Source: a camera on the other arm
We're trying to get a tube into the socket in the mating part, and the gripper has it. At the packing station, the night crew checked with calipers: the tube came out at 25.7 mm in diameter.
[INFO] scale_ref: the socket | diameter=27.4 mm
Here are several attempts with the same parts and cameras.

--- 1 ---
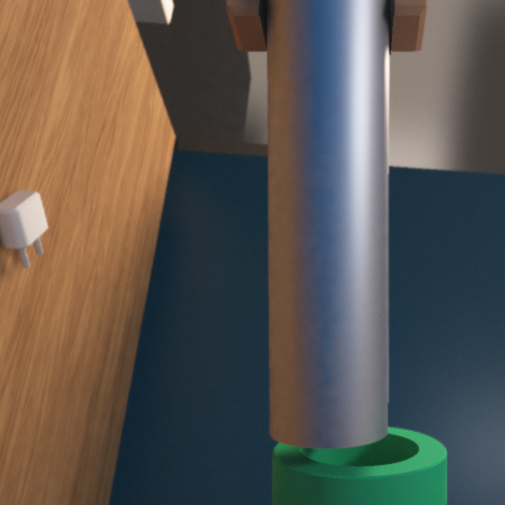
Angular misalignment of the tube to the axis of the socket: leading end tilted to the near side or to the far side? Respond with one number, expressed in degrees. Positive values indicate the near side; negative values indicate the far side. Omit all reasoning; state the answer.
0
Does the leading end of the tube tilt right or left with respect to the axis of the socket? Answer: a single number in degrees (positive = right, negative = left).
0
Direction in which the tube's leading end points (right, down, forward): [0.00, 1.00, 0.04]
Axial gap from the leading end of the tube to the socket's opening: 5 mm

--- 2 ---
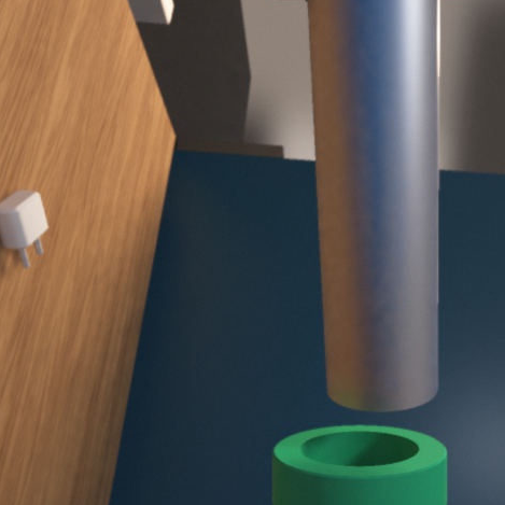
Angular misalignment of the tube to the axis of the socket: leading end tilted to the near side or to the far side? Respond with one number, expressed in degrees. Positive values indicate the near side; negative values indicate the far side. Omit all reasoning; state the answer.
-12
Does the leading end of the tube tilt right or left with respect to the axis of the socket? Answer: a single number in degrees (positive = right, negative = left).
2
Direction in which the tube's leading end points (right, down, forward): [0.03, 0.97, 0.25]
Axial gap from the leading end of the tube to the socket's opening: 13 mm

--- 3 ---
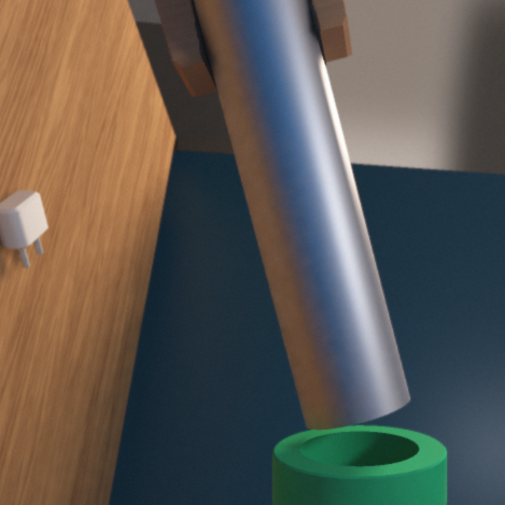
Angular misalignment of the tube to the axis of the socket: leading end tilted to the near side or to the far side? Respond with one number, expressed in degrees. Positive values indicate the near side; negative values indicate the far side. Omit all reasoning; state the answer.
1
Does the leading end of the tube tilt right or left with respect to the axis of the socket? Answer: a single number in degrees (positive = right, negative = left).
15
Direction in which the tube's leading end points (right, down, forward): [0.25, 0.97, 0.03]
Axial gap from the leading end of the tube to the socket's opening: 7 mm

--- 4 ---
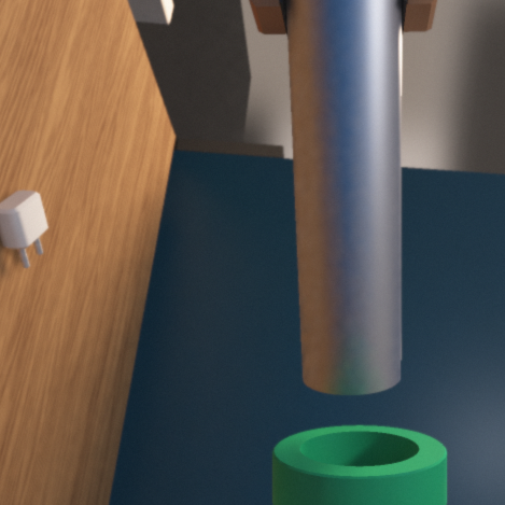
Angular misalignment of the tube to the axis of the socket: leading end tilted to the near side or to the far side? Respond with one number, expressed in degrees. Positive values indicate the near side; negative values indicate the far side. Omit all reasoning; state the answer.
-11
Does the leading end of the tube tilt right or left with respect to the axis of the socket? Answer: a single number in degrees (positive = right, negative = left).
1
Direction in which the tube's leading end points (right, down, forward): [0.02, 0.97, 0.24]
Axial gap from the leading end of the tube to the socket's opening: 14 mm

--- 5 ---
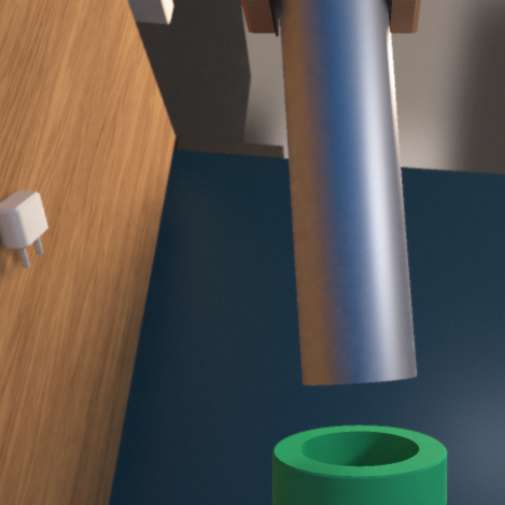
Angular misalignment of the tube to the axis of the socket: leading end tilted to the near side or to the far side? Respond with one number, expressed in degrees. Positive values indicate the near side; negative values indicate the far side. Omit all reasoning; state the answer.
7
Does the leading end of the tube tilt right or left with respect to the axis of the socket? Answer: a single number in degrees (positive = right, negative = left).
4
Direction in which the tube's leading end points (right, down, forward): [0.07, 0.99, -0.07]
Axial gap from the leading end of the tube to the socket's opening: 16 mm

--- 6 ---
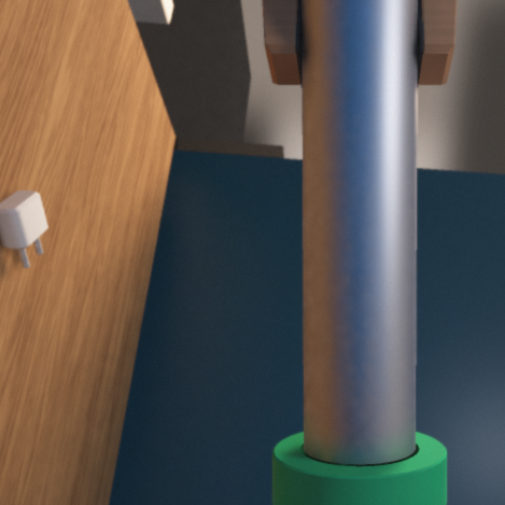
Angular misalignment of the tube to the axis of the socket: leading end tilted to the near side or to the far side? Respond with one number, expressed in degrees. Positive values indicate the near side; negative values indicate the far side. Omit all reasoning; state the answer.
0
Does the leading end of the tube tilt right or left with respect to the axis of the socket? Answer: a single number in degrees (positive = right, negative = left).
0
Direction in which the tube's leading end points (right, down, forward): [0.00, 1.00, 0.04]
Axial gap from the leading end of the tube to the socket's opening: 0 mm

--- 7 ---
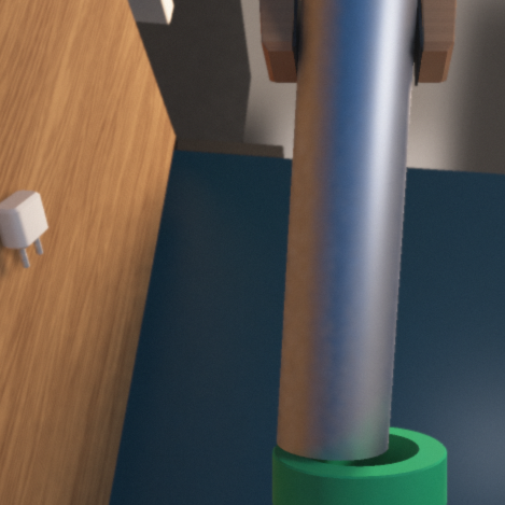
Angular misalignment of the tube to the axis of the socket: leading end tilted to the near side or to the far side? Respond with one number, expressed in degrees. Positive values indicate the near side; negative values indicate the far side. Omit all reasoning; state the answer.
0
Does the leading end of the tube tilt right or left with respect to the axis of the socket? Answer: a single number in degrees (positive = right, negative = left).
-4
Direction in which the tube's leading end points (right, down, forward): [-0.06, 1.00, 0.04]
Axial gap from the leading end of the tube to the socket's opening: 1 mm
